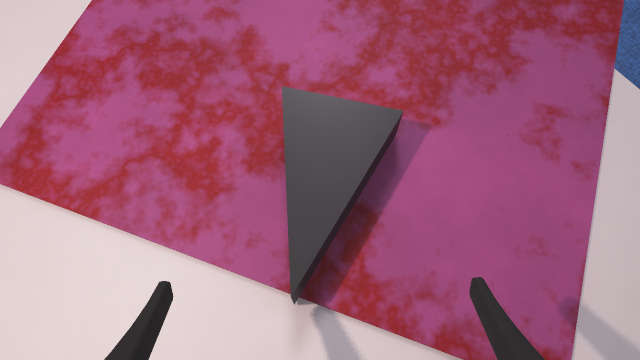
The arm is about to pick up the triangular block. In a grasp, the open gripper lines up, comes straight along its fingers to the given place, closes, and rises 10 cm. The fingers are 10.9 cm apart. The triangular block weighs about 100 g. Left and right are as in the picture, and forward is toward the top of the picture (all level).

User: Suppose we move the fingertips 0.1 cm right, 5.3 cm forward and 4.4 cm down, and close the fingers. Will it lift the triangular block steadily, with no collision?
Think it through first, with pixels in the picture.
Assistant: Open fingertips: (214, 194) and (432, 192)
Their height above the table: 3.6 cm
Way in: clear.
Between the pads: nothing. They close 0.4 cm to the side of it.
Answer: No

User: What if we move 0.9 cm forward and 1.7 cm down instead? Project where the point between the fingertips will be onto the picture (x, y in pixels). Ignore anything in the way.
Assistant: (321, 271)

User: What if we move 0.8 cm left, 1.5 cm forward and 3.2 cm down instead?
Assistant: (303, 264)

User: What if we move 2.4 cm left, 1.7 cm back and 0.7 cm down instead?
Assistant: (255, 338)

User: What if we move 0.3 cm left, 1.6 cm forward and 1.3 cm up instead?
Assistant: (312, 234)

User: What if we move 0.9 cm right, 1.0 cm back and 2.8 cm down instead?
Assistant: (342, 323)

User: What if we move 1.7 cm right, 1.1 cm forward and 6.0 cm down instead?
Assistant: (355, 283)
